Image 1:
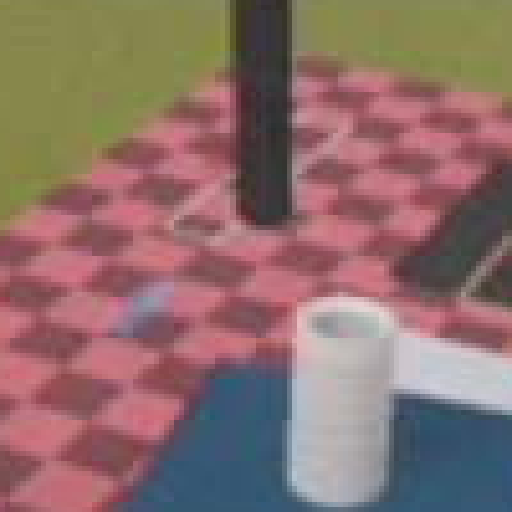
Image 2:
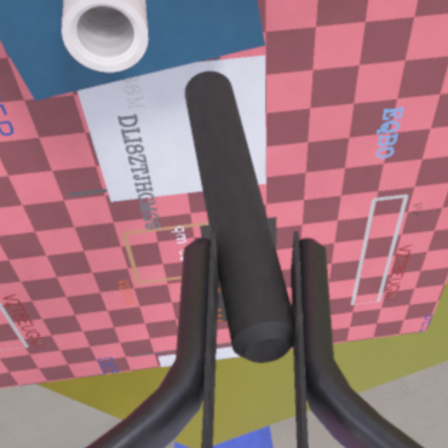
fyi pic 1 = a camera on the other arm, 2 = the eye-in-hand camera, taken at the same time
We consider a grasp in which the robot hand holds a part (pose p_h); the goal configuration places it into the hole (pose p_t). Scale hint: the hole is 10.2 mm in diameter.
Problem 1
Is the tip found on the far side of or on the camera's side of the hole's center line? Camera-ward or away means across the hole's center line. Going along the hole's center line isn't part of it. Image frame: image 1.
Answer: Far side
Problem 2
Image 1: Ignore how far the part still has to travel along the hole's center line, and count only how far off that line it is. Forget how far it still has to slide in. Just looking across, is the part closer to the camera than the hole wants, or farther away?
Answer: farther away
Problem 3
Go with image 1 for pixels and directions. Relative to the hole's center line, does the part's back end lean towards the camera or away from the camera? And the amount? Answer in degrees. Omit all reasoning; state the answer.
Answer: Towards, 1.2 deg
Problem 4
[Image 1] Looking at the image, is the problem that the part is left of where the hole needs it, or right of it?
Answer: It's left of it.
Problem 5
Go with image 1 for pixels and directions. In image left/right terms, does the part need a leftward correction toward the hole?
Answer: No
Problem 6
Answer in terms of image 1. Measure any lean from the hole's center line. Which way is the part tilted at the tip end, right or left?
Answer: Right
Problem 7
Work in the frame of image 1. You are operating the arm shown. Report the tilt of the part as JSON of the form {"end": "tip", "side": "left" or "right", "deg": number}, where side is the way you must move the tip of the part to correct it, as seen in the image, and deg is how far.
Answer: {"end": "tip", "side": "left", "deg": 3.1}
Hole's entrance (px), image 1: (347, 319)
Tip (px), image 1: (264, 221)
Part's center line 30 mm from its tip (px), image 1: (261, 35)
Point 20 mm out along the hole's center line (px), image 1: (355, 196)
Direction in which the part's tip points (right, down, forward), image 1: [0.02, 0.88, 0.47]
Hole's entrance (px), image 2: (105, 36)
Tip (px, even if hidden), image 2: (207, 87)
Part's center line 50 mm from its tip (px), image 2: (258, 311)
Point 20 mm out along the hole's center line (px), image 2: (106, 108)
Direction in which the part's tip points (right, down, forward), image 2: [-0.18, -0.78, 0.60]
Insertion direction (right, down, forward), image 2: [-0.14, -0.81, 0.57]
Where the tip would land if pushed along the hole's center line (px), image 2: (202, 56)
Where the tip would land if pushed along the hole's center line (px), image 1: (261, 275)
